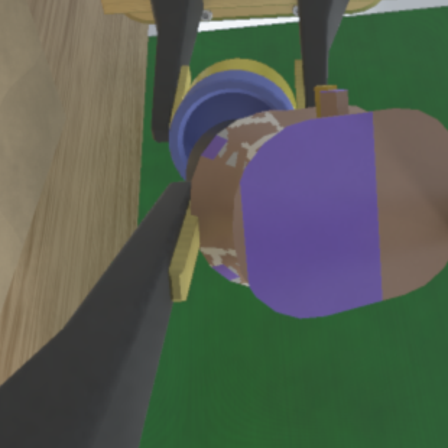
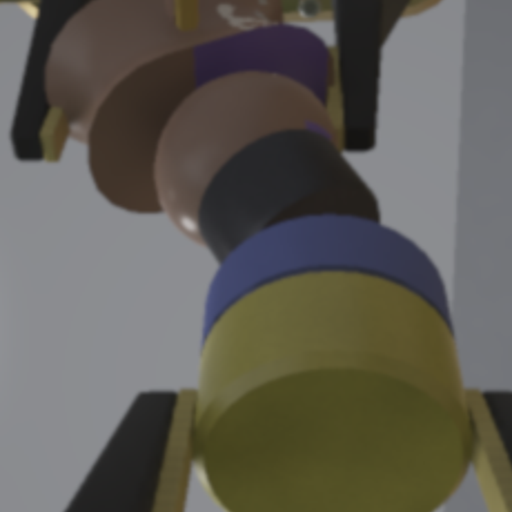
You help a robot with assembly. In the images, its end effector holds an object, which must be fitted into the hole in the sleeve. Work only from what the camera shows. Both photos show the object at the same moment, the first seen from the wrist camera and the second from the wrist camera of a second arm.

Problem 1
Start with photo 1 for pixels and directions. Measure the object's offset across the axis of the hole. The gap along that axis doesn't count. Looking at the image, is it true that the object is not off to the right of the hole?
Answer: No
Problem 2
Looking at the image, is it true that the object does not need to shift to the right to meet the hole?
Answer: Yes
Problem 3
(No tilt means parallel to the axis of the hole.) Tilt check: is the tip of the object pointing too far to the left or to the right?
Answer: left
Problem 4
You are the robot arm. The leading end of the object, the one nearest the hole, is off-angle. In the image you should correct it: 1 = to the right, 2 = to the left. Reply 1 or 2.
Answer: 1
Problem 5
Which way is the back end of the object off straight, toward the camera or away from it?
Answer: Toward the camera, by 19°.
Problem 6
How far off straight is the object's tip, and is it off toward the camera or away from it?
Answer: 19°, away from the camera
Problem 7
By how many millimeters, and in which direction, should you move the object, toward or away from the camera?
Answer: 1 mm toward the camera
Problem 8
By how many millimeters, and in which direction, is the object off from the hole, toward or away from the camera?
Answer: 1 mm away from the camera
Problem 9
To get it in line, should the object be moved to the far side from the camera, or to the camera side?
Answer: To the camera side, 1 mm.
